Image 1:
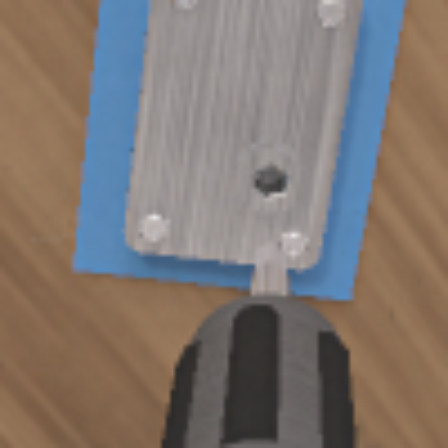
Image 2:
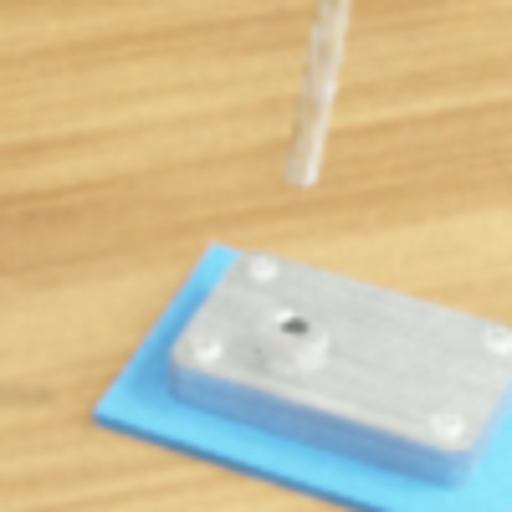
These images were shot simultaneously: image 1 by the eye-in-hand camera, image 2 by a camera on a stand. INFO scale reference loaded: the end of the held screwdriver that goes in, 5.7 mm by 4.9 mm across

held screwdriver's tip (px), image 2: (299, 179)
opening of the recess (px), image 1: (270, 182)
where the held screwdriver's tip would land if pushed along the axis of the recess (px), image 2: (284, 315)
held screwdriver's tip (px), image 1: (271, 257)
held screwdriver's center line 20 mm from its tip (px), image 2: (318, 82)
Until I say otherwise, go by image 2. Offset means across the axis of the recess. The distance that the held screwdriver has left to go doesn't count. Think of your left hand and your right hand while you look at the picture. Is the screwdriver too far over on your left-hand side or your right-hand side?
It's too far over on the left-hand side.
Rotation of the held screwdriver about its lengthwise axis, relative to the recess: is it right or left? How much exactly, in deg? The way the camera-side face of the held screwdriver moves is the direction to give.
Hard to tell from this view: somewhere between 1° right and 37° right. A closer look or another angle would help.
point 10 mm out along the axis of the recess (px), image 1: (273, 201)
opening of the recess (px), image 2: (294, 323)
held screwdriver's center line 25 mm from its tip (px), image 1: (268, 314)
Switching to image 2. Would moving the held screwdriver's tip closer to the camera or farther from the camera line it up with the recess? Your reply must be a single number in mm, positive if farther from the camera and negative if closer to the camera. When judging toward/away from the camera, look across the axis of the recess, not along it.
-2.0
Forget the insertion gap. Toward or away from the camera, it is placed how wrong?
Too far away from the camera
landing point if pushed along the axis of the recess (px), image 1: (261, 193)
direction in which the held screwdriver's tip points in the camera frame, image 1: [0.07, -0.51, 0.86]
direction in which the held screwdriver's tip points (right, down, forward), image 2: [-0.06, 0.81, 0.58]
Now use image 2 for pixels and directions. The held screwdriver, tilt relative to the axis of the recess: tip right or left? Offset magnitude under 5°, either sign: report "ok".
ok
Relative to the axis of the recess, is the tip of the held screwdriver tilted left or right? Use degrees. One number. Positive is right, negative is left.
-4
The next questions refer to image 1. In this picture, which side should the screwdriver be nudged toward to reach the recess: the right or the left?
It should be nudged toward the right.
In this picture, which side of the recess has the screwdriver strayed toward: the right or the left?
It has strayed toward the left.
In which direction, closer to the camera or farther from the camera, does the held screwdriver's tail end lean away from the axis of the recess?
closer
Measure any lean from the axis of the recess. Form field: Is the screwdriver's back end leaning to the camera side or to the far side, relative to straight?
The back end leans 4° to the camera side.
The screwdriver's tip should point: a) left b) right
a
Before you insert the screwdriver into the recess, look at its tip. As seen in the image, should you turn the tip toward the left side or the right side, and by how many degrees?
The left side, 4 degrees
